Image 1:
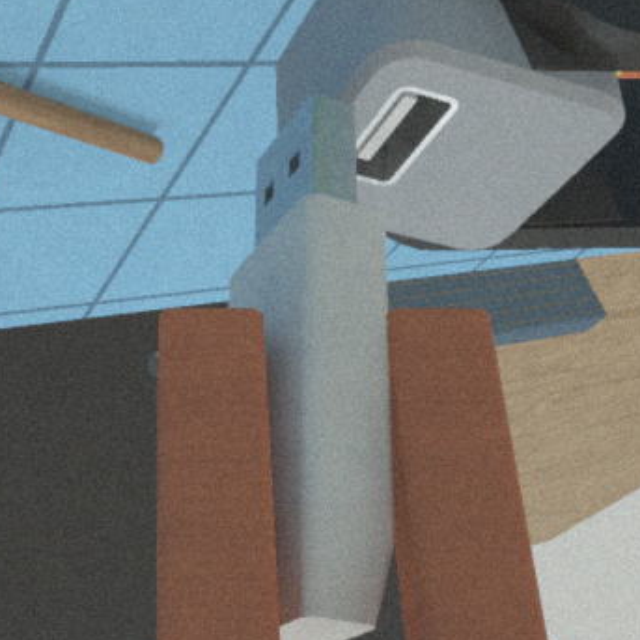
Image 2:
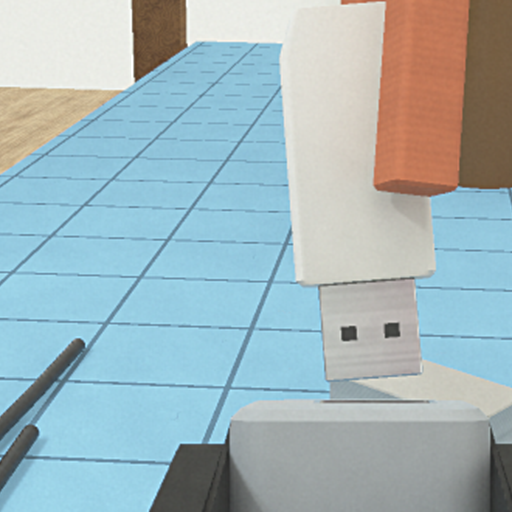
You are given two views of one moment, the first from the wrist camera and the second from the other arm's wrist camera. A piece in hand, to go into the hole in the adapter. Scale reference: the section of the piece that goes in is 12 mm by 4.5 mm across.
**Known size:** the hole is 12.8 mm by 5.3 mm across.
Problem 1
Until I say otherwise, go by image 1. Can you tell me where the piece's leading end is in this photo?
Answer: (304, 133)

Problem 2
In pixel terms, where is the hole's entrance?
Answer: (395, 138)

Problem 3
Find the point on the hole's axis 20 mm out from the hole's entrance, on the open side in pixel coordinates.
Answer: (410, 314)

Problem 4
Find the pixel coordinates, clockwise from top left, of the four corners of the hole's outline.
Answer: (403, 89), (454, 103), (387, 182), (340, 170)

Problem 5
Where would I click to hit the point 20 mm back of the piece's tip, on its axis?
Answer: (303, 325)

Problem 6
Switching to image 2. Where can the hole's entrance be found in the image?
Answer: (374, 401)

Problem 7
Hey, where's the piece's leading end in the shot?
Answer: (374, 378)

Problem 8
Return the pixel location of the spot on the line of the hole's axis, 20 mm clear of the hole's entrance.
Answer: (374, 230)

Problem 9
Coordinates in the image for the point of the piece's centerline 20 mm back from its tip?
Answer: (361, 218)

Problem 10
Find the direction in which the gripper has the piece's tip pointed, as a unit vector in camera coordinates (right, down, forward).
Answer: [0.08, 0.99, -0.10]

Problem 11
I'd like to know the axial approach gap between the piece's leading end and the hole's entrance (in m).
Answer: 0.0025

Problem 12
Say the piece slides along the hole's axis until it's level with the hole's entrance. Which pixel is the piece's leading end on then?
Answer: (374, 398)

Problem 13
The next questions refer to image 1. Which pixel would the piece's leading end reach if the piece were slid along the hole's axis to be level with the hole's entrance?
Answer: (303, 112)

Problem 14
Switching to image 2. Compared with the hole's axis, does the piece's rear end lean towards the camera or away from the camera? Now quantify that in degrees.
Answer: 0°

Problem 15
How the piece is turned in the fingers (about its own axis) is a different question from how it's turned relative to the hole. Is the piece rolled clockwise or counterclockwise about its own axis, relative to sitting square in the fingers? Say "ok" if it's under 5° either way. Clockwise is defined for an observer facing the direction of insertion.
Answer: clockwise

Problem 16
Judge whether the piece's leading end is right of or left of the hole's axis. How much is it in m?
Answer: 0.0000 m

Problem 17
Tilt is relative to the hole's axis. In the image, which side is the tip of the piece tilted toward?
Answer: Right

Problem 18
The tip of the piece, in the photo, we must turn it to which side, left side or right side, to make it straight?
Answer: left

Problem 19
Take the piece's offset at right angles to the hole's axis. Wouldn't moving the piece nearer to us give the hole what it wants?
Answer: Yes

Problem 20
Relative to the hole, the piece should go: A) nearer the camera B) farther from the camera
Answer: A

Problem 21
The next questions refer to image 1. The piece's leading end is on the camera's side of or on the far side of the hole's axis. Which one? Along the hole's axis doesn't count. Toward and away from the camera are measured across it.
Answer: camera's side

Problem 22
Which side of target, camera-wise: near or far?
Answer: Near.

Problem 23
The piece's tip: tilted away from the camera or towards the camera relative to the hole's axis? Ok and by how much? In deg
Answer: 4° towards

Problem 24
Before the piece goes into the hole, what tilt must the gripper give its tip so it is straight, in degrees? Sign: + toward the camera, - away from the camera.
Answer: -4°
